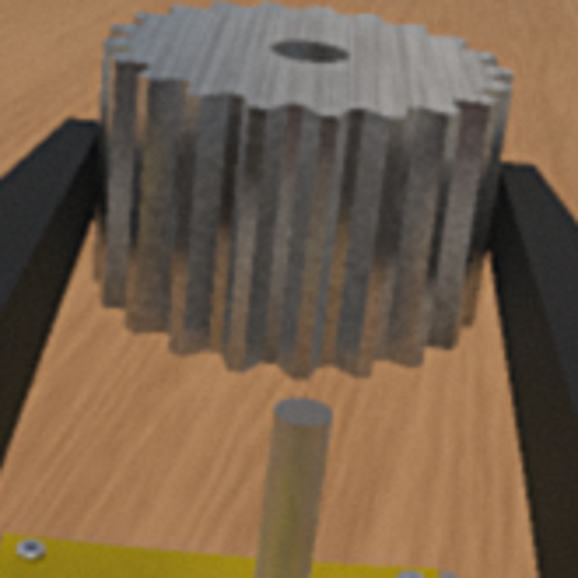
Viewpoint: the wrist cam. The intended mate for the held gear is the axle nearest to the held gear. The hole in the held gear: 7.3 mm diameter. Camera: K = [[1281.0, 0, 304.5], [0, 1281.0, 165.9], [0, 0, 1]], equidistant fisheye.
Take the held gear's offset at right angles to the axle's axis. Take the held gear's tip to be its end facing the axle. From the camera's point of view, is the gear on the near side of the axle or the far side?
The near side.
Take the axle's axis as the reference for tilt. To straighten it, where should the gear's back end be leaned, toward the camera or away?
It should be leaned away from the camera.
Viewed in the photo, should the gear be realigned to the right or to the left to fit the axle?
Right
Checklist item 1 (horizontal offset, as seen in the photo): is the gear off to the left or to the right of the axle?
Left
